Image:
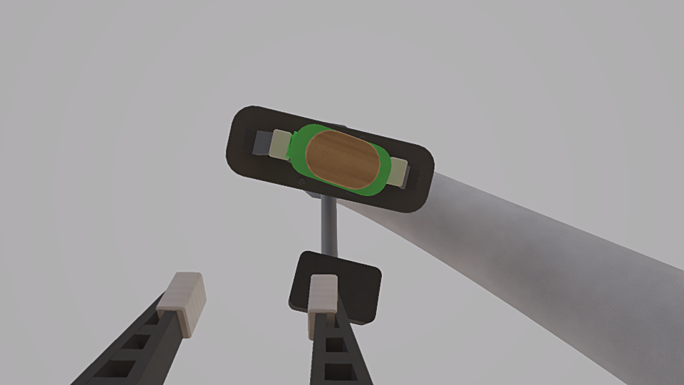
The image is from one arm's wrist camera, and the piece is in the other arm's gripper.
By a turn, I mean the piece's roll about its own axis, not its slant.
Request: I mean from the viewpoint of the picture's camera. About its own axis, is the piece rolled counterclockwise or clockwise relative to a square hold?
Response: clockwise

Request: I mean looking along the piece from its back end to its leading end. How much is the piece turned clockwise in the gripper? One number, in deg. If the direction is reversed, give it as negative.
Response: -6

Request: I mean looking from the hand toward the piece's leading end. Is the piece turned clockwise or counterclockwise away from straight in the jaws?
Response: counterclockwise

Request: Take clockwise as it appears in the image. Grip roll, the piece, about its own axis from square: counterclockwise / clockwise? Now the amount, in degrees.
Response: clockwise, 6°
